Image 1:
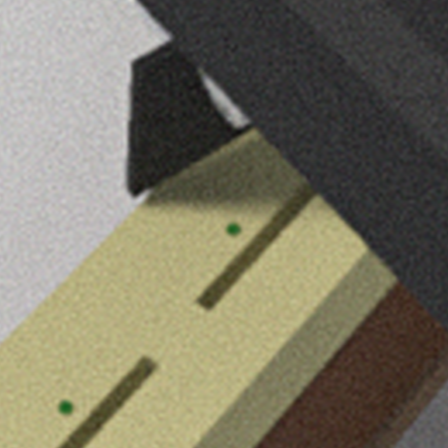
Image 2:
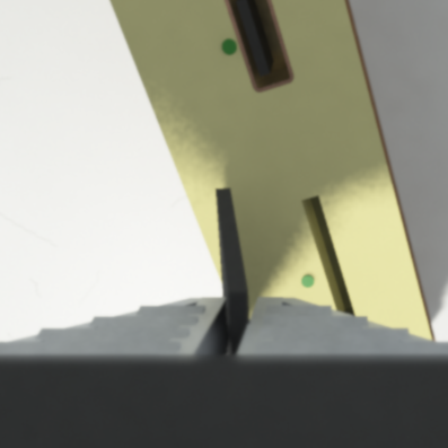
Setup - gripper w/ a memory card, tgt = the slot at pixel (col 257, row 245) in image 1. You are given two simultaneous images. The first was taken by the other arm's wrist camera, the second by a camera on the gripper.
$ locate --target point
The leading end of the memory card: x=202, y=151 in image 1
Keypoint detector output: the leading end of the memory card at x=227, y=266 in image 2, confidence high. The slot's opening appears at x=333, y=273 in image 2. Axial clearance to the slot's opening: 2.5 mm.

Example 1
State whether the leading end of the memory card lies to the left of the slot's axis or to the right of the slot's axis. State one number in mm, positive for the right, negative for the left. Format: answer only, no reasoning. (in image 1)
-8
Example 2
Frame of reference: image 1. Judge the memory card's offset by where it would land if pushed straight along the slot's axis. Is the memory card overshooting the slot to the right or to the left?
left
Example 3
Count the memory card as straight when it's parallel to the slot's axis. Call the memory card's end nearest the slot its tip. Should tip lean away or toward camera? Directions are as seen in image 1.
toward
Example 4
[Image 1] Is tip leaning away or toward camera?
away
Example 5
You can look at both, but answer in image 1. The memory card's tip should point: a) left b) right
b
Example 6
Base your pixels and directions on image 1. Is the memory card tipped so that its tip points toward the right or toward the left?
Its tip points toward the left.
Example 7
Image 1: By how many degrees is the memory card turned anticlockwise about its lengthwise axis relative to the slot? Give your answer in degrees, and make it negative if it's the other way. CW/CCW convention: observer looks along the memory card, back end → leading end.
-16.9
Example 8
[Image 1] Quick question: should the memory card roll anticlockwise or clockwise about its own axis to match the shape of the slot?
anticlockwise
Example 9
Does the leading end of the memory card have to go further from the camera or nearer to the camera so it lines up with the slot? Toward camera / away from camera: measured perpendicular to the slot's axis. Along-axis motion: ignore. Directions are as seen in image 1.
nearer
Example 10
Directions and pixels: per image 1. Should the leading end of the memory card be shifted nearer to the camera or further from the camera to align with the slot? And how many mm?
nearer, 14 mm
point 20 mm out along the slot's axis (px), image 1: x=263, y=152
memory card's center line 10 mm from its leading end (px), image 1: x=206, y=114
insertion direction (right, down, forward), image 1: [0.02, 0.60, 0.80]
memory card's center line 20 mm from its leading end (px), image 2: x=236, y=334
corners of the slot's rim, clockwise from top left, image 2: x=301, y=200, x=318, y=195, x=363, y=339, x=347, y=344
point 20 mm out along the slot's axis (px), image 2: x=336, y=335
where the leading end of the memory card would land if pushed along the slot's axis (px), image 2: x=229, y=260
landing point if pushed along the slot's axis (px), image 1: x=202, y=163
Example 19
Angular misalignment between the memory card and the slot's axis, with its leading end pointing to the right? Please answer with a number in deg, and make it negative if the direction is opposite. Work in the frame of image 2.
-9.2
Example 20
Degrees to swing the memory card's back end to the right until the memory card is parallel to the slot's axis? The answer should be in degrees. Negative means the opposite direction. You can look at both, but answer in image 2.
-9.2
